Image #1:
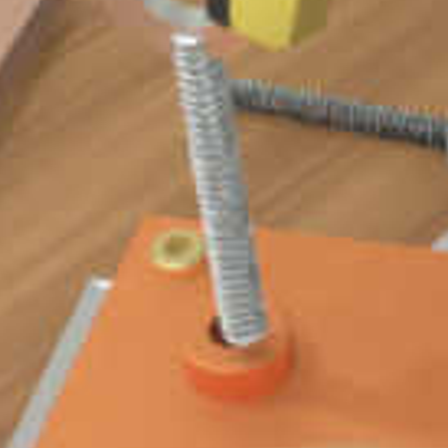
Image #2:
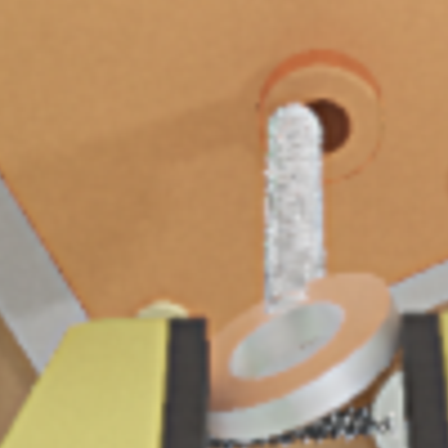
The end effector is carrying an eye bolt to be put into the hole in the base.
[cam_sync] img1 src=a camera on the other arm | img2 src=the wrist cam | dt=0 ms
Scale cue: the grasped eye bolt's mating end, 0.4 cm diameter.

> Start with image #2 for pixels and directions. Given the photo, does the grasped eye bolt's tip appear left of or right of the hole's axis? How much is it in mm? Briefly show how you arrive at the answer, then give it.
Tip at (293, 127), hole at (321, 127)
Gap along the axis ≈ 1.4 mm
Pushed straight in, it lands at (293, 120)
Its miss has a component of 27.5 px left
Scale that way ≈ 12.95 px/mm
Offset = 27.5 / 12.95 = 2.1 mm
Answer: Left, 2.1 mm

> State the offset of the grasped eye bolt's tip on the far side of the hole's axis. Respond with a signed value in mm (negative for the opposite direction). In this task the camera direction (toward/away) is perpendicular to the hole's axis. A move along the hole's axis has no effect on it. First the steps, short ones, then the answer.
Image #2: tip at (293, 127), hole at (321, 127)
Image #1: tip at (246, 330), hole at (234, 328)
Let g be the gap along the axis, d the offset away from image #2's camera, and s the offset to the right in image #2
s ≈ -2.1 mm
In image #2 it looks 0.0 mm out along the axis: 0.37 g + 0.93 d + 0.02 s = 0.0
In image #1 it looks -0.4 mm out along the axis: 0.71 g + 0.45 d + 0.54 s = -0.4
Solving: g = 1.3 mm, d = -0.5 mm
Answer: -0.5

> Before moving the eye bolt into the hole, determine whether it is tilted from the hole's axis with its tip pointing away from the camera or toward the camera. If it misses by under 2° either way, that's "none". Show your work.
Tip at (293, 127)
30 mm back along its center line: (294, 300)
If it were straight, that would be at (294, 300)
The difference has a component of 0.0 px away from the camera
At about 14.06 px/mm, that's 0.0 / 14.06 = 0.0 mm
Its rear end leans asin(0.0 / 30) = 0° that way
Answer: none
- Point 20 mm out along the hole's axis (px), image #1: (203, 152)
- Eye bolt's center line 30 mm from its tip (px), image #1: (198, 55)
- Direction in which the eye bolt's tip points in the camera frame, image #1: [0.10, 0.77, 0.63]
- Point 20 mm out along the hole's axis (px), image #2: (325, 233)
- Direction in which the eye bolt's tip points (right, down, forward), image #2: [-0.04, -0.45, 0.89]
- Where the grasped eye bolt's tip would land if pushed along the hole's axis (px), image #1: (248, 342)
